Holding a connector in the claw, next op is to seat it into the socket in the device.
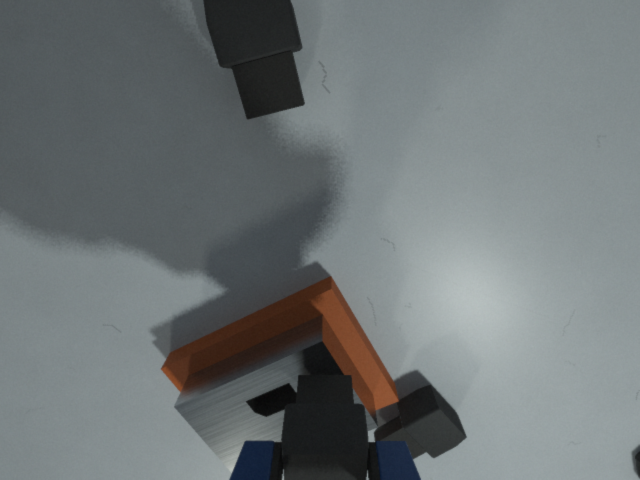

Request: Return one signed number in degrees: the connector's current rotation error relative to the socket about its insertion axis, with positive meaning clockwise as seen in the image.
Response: 27.6
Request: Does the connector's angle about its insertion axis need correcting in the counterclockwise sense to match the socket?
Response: Yes.
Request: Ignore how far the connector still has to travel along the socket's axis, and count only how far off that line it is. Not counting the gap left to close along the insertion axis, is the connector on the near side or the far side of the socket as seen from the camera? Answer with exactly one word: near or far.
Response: near
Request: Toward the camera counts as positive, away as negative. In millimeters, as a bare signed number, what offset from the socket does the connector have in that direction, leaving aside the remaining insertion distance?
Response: 12.2
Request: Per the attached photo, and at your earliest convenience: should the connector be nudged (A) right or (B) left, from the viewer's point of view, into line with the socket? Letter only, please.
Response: B
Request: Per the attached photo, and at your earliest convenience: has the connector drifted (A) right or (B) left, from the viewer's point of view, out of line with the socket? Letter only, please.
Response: A
